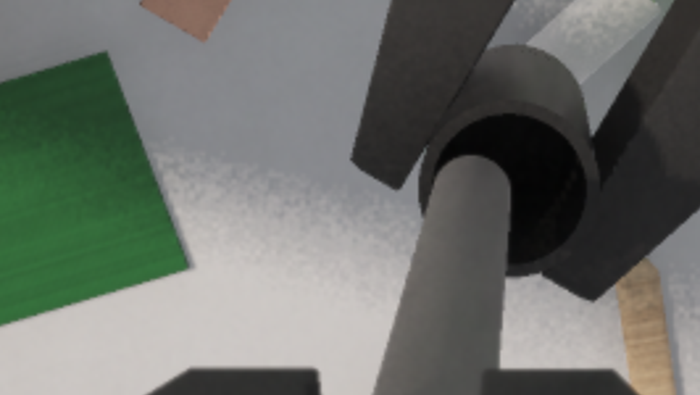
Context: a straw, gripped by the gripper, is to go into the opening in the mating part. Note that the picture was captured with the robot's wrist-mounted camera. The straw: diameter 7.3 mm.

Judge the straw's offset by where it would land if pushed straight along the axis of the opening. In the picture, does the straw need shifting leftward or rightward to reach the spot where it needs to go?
It needs shifting rightward.
